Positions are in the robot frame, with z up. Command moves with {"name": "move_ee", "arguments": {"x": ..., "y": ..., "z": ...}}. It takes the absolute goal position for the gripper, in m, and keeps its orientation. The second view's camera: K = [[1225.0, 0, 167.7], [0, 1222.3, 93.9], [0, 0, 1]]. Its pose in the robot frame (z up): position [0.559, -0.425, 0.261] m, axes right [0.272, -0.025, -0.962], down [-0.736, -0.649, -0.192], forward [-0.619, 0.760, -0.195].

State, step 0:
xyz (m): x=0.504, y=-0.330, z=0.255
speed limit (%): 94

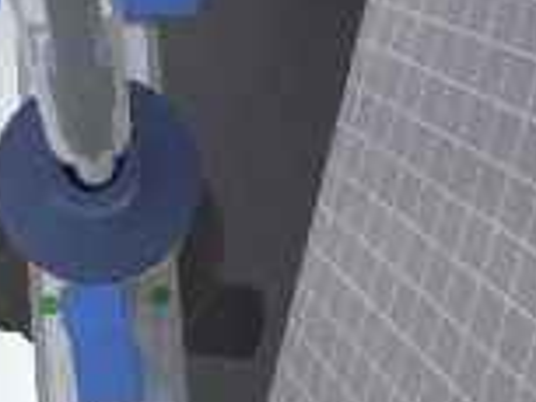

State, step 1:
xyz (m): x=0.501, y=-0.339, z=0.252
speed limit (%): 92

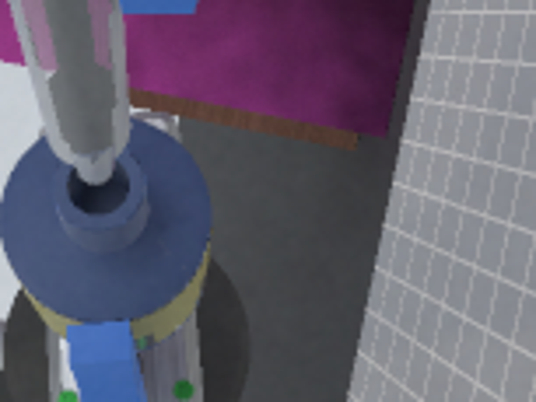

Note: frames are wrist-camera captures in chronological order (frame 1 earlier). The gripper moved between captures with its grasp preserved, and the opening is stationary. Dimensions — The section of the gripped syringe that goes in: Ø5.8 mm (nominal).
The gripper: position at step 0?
x=0.504, y=-0.330, z=0.255
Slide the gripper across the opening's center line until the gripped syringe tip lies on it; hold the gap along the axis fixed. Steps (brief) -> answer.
Now at x=0.501, y=-0.339, z=0.252
Move by x=0.002, y=0.004, z=0.002
x: 0.501 + 0.002 = 0.503
y: -0.339 + 0.004 = -0.335
z: 0.252 + 0.002 = 0.254
Answer: {"name": "move_ee", "arguments": {"x": 0.503, "y": -0.335, "z": 0.254}}
